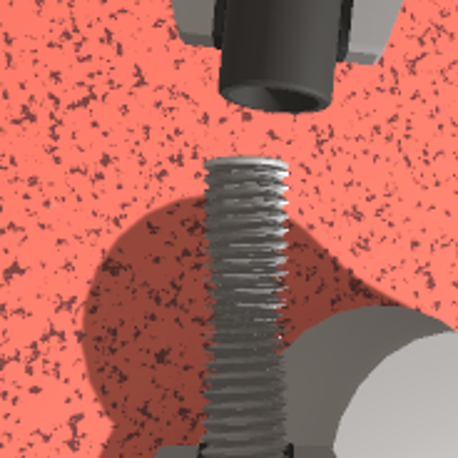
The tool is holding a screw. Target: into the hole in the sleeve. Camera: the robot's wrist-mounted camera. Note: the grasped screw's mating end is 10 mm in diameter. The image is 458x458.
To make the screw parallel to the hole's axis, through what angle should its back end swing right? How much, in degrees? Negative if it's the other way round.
-5.7
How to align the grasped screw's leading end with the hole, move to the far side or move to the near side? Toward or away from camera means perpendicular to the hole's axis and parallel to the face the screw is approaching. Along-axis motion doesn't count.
Far side
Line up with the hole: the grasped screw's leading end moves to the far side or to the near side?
Far side
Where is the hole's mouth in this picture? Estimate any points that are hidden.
[274, 100]
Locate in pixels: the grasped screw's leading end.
[245, 162]
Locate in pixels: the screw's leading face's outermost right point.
[288, 163]
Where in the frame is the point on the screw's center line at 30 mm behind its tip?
[244, 430]
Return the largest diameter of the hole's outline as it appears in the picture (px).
91 px
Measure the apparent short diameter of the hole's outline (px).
23 px
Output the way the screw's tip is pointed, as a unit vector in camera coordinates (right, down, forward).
[0.00, -1.00, 0.06]
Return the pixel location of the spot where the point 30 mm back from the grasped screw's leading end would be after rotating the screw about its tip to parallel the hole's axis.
[218, 429]
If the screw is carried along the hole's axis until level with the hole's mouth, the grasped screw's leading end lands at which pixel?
[253, 91]
